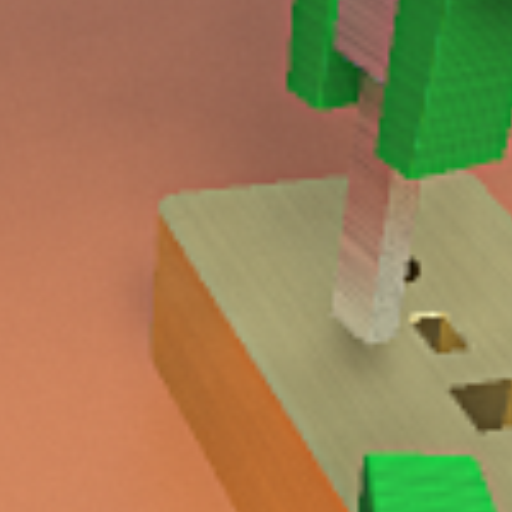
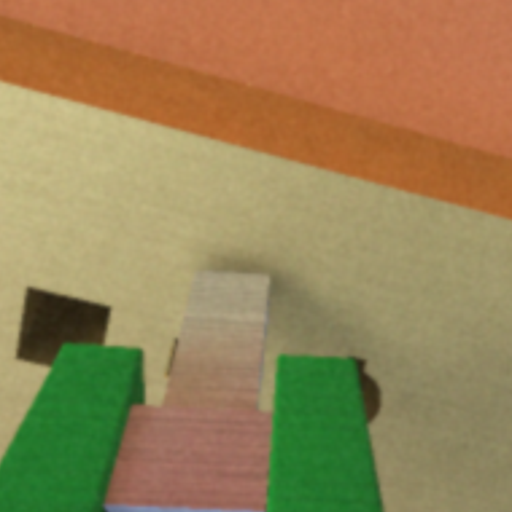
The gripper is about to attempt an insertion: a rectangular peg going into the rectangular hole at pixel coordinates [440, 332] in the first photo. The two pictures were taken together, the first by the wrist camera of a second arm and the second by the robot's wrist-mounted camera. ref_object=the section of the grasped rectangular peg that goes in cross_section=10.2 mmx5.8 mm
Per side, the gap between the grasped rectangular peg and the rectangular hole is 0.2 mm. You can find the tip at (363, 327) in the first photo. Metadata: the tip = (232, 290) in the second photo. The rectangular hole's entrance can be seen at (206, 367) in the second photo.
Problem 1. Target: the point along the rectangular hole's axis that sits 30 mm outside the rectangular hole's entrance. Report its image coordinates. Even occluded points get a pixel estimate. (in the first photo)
(469, 168)
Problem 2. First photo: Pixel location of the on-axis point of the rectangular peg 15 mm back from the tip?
(374, 246)
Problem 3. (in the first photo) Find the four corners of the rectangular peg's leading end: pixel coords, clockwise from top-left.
(331, 315), (359, 307), (396, 338), (366, 347)
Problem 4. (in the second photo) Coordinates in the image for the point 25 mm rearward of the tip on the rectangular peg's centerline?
(218, 374)
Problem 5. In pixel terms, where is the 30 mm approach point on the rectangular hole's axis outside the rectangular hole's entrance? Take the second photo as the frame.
(185, 477)
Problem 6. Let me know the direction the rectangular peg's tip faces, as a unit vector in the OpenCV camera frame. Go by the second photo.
[-0.03, -0.51, 0.86]
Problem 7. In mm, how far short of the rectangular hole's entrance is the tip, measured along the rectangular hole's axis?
2.6 mm
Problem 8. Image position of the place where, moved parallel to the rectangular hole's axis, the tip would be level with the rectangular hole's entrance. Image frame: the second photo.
(233, 283)
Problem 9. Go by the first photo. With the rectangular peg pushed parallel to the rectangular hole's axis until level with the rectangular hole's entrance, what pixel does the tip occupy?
(361, 340)
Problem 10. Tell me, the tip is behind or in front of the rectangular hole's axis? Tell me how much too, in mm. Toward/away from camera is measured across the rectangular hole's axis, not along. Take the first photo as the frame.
6.1 mm in front
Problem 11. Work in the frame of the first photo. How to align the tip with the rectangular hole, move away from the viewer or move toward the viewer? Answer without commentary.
Away
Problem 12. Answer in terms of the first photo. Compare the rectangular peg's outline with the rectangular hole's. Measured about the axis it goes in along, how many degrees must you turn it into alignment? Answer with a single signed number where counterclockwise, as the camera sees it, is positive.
-12 degrees
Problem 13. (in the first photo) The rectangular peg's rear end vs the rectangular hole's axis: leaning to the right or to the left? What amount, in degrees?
0 deg
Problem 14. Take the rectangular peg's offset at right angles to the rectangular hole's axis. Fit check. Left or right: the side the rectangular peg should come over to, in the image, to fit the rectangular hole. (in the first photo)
Right
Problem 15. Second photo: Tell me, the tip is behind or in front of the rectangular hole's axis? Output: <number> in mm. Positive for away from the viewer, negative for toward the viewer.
-13.9
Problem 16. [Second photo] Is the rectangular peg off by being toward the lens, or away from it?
Toward the lens, 13.9 mm.
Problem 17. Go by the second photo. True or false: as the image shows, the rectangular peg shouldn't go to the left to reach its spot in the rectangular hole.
False
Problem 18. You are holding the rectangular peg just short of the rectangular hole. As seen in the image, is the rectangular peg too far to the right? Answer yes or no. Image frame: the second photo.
Yes
